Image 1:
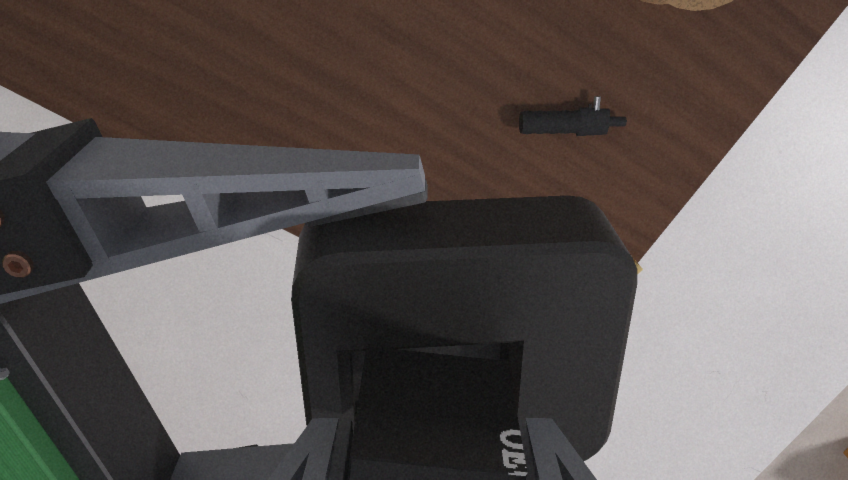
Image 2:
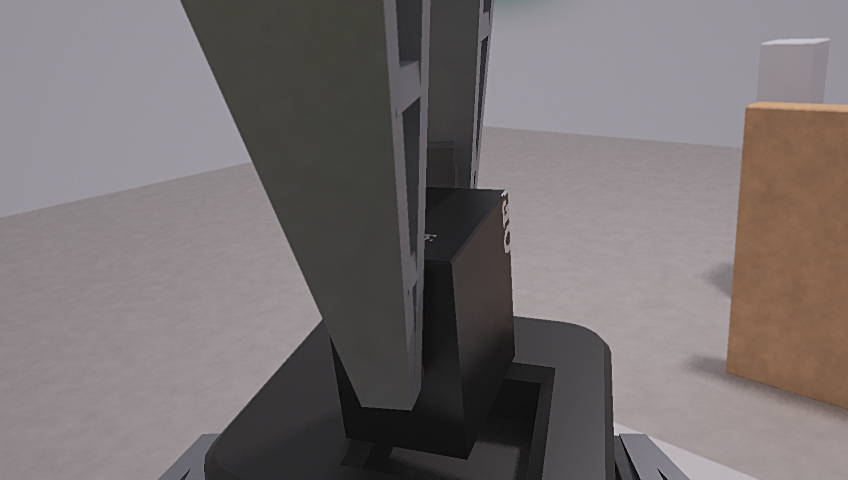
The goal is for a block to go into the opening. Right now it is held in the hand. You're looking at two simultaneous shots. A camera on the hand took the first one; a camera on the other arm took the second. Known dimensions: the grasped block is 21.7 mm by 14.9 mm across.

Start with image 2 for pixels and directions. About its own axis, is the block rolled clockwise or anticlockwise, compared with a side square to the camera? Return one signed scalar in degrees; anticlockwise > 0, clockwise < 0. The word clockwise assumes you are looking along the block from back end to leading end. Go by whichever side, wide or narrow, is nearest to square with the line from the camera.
-23
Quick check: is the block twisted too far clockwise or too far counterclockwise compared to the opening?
clockwise
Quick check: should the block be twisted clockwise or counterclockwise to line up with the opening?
counterclockwise
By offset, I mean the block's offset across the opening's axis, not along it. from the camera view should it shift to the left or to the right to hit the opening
to the right
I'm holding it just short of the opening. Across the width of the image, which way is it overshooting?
To the left.
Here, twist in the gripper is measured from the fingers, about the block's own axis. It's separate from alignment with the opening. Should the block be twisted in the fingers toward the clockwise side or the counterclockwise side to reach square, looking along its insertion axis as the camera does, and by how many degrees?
the counterclockwise side, 7 degrees
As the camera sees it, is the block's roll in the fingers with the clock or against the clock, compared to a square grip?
with the clock
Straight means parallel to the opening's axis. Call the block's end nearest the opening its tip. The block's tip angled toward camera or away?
away
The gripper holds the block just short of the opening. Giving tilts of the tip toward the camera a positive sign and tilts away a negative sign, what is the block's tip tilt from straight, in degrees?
-4°
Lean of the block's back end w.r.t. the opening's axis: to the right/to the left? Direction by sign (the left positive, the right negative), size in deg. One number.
6
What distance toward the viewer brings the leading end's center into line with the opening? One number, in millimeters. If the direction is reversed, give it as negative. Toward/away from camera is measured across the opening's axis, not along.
0
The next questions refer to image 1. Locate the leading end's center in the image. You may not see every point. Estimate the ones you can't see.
(431, 392)
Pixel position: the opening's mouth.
(431, 399)
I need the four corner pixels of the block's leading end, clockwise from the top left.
(366, 345), (507, 360), (492, 436), (358, 422)
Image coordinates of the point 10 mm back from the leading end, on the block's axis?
(431, 435)
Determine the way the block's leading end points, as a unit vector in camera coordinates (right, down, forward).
[0.01, -0.42, 0.91]
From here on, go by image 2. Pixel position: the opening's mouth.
(461, 410)
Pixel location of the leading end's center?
(436, 395)
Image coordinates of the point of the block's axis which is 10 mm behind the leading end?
(430, 326)
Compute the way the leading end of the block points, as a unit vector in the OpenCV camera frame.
[0.09, 0.92, 0.38]
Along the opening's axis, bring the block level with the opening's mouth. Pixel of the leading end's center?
(436, 407)
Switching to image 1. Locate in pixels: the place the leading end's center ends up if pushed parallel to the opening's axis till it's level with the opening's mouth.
(430, 384)
